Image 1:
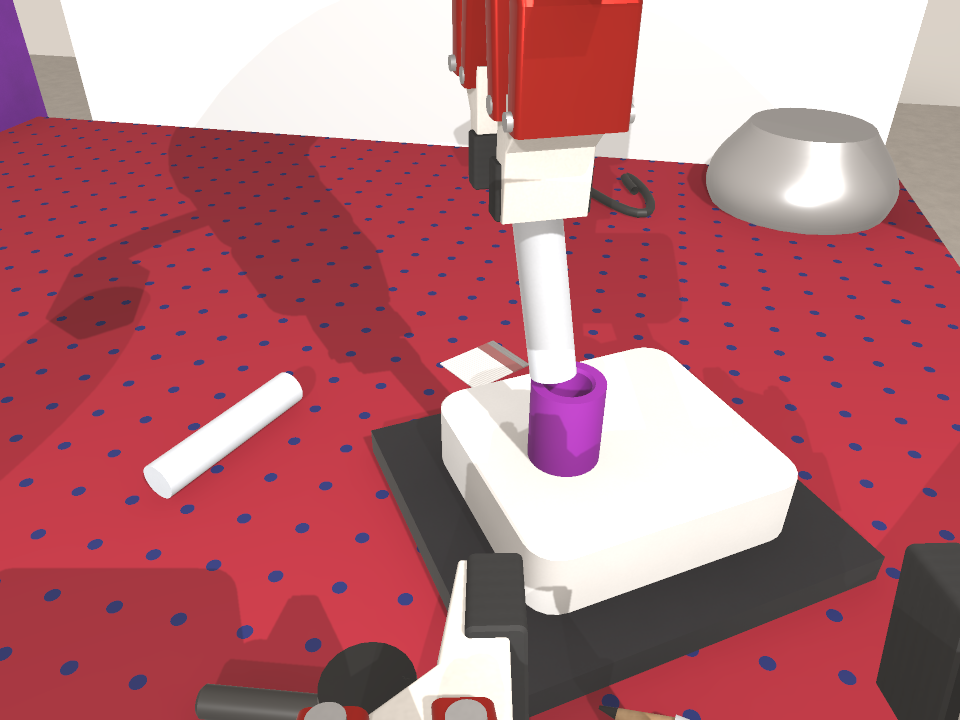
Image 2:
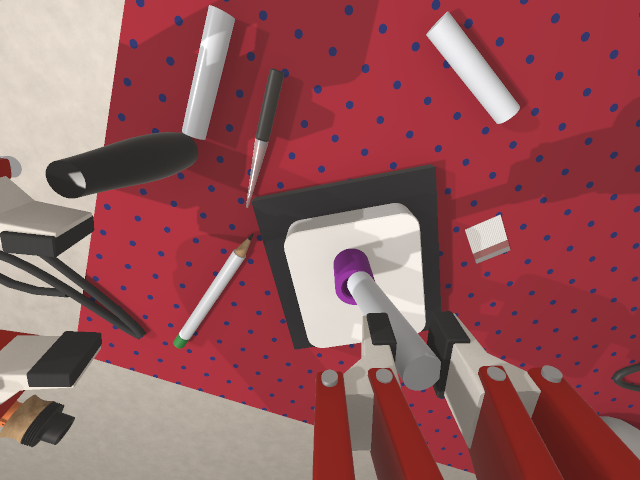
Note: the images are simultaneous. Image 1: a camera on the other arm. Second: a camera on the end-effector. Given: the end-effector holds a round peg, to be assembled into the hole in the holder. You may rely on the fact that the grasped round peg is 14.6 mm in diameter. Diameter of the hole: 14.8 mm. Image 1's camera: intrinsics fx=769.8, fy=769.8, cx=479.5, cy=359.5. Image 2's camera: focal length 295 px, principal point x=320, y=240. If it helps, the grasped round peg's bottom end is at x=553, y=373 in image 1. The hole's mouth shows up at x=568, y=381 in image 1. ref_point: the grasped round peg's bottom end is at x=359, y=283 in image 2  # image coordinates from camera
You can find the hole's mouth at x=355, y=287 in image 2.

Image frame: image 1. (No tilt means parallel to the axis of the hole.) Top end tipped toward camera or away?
away

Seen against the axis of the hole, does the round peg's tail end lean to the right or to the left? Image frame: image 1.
left
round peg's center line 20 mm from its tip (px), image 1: x=547, y=314
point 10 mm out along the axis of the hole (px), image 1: x=571, y=354
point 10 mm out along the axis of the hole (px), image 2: x=357, y=297
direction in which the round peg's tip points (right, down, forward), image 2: [-0.18, -0.29, 0.94]
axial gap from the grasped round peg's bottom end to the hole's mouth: 2.5 mm
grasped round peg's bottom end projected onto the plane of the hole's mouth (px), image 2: x=359, y=280
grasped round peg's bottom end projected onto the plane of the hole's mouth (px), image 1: x=552, y=379
